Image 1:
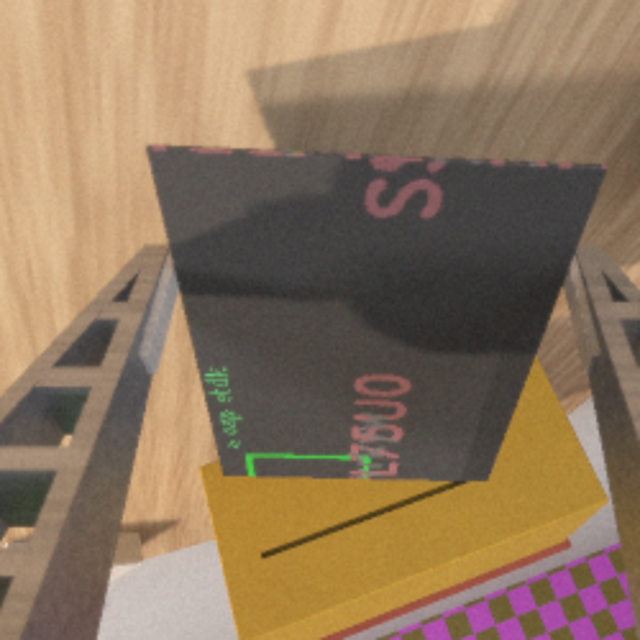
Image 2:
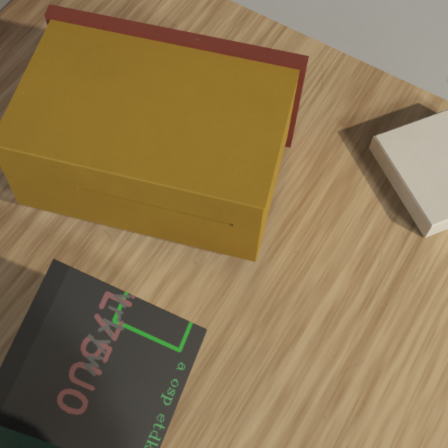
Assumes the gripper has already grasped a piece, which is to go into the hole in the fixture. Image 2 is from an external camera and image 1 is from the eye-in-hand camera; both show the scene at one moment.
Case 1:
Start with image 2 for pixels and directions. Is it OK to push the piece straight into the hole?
No. Tilt the piece's back end 5.5° right and 10.1° towards the camera, pivoting on its tip. Turn it 19.7° counterclockwise, as seen from its back end. Shift the piece 2.1 mm left and 1.5 mm towards the camera. Then push it straight in.
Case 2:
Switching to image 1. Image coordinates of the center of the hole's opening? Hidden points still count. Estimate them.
(371, 515)
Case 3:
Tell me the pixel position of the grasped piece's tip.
(356, 477)
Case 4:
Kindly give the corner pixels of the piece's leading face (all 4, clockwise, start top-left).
(230, 472), (480, 478), (480, 482), (230, 476)
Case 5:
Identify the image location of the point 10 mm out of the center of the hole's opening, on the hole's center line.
(370, 506)
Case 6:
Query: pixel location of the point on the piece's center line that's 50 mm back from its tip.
(367, 335)
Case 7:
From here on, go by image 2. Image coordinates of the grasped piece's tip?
(131, 294)
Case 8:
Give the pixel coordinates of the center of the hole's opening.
(154, 206)
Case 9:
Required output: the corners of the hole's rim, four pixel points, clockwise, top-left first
(79, 187), (230, 223), (230, 225), (79, 189)
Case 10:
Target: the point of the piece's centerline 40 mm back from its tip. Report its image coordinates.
(76, 417)
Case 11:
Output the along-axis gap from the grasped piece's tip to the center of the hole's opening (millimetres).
31.0 mm
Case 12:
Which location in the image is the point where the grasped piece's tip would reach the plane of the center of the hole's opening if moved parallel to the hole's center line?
(159, 210)
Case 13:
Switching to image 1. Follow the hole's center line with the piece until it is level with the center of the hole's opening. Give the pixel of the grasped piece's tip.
(361, 509)
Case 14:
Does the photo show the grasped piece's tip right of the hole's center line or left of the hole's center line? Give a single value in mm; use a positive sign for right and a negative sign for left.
-2.3
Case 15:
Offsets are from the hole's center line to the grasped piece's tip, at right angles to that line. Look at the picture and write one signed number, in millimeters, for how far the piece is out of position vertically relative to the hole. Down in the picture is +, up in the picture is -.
-1.2 mm
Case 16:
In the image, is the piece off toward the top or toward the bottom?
Top
